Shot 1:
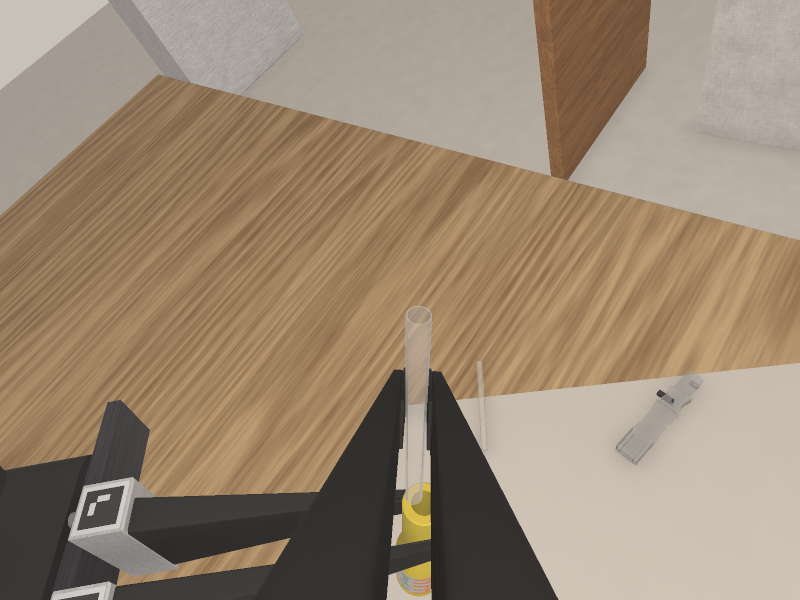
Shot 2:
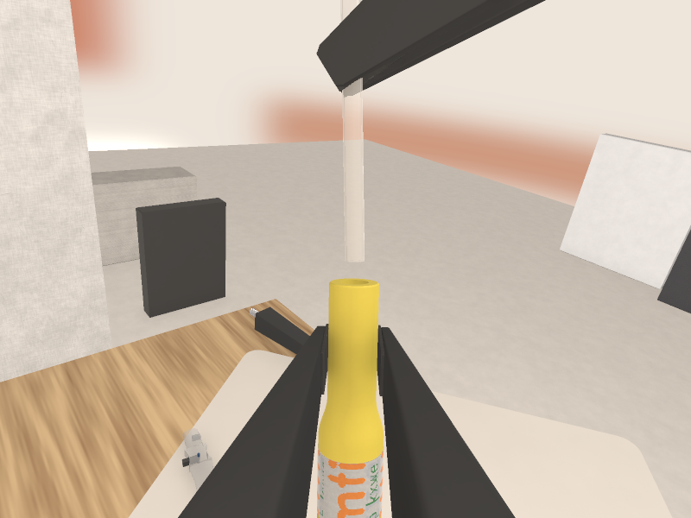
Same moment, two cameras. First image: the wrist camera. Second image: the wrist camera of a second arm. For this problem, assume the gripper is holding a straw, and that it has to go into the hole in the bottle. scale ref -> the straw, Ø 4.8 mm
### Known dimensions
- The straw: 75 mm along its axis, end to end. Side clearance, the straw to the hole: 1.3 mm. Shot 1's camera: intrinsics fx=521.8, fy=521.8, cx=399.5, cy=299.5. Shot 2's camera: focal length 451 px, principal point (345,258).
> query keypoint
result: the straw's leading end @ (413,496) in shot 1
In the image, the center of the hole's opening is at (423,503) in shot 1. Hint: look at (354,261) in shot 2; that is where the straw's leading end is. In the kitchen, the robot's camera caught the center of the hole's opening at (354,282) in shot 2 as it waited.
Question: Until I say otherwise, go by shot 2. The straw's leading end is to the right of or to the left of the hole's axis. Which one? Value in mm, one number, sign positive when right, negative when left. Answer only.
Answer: 0.1

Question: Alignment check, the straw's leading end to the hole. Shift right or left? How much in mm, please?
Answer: Left, 0.1 mm

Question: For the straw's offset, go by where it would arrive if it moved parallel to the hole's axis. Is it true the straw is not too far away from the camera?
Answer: Yes

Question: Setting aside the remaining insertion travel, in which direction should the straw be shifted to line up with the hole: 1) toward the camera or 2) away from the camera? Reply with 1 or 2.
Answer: 2

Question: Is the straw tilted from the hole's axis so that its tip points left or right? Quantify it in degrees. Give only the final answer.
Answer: Right, 2 deg

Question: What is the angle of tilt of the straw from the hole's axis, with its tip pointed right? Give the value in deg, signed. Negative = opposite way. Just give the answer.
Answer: 2
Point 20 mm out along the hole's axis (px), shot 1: (426,473)
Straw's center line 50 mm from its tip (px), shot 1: (416,395)
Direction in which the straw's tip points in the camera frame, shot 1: [0.01, 0.71, 0.71]
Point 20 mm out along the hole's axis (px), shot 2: (355,203)
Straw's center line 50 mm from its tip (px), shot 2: (351,51)
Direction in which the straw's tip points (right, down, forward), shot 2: [0.02, 0.99, 0.11]
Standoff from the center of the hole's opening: 5.8 mm
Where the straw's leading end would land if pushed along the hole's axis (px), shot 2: (354,284)
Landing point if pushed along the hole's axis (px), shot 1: (413,504)

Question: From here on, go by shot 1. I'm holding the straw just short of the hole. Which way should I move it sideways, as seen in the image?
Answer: Right.

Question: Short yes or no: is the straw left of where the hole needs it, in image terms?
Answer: Yes

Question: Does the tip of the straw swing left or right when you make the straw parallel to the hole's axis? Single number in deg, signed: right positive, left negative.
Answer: 0

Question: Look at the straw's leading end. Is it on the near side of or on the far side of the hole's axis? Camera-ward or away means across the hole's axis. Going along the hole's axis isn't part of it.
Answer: Near side

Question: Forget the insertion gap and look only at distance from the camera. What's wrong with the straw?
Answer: Too close to the camera.
